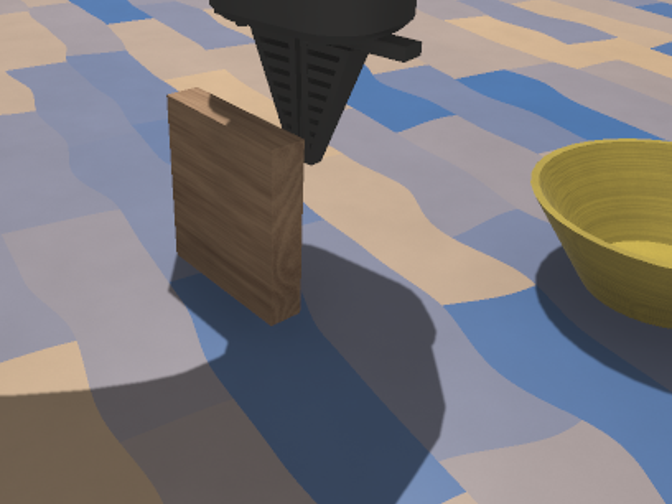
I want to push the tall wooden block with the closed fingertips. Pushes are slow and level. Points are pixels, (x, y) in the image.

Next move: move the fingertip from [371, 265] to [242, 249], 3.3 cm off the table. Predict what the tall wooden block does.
It slides, and turns clockwise by about 30° (seen from above).
